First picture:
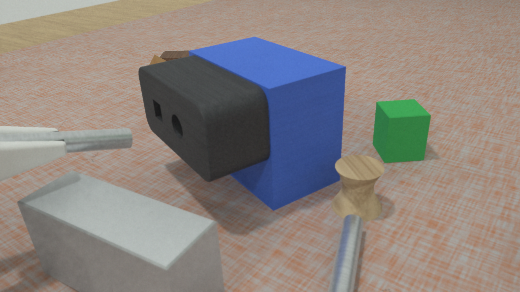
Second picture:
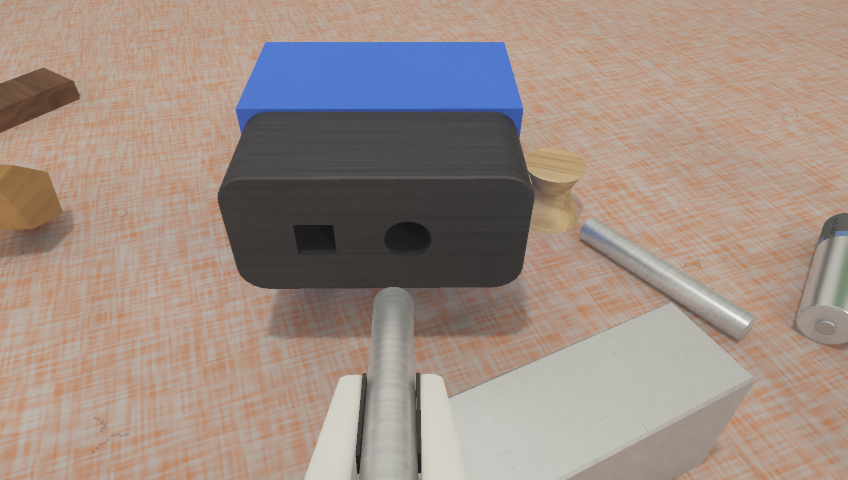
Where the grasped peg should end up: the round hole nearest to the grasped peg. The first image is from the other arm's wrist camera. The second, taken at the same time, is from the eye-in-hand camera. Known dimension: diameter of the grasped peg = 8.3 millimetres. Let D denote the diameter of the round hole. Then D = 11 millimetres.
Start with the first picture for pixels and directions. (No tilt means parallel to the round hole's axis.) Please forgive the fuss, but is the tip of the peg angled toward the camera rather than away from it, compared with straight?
No
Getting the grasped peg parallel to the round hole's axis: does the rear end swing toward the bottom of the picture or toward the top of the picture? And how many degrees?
Down, 13 deg
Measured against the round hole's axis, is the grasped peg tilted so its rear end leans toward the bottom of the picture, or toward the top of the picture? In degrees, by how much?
Up, 13 deg
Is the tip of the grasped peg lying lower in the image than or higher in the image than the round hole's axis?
Higher
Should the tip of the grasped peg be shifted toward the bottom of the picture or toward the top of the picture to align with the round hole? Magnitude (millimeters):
Down, 1.2 mm
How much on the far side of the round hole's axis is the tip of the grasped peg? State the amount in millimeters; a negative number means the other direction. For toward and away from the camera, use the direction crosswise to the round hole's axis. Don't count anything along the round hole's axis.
2.7
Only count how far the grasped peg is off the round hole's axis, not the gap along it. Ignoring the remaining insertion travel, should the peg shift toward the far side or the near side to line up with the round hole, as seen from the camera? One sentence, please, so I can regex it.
It should shift toward the near side.
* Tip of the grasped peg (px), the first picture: [128, 138]
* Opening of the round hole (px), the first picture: [177, 126]
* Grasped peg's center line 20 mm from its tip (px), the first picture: [77, 141]
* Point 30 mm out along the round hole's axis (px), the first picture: [107, 147]
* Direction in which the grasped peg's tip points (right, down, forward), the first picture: [0.81, -0.07, 0.58]
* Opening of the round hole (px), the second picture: [407, 239]
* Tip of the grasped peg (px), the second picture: [393, 303]
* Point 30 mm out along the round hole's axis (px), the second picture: [407, 339]
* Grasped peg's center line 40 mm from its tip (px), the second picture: [389, 449]
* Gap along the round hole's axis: 20.3 mm
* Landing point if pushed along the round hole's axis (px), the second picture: [395, 240]
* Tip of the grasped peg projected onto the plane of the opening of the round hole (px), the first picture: [174, 124]
